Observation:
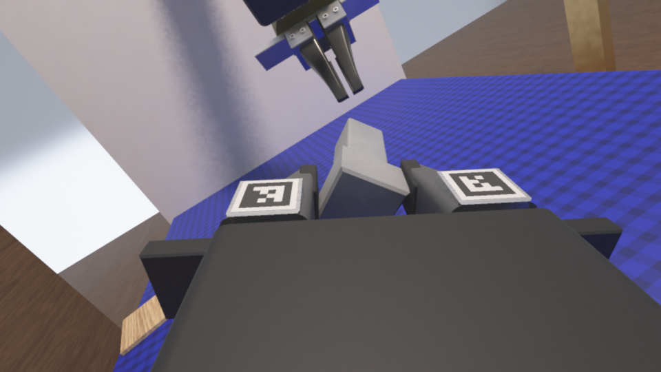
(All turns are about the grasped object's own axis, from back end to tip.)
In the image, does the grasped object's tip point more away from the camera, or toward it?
Away
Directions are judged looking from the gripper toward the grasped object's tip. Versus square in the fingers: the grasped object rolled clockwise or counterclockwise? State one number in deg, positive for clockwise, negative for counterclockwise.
+24
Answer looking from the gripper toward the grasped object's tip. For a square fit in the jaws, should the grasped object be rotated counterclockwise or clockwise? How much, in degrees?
24° counterclockwise
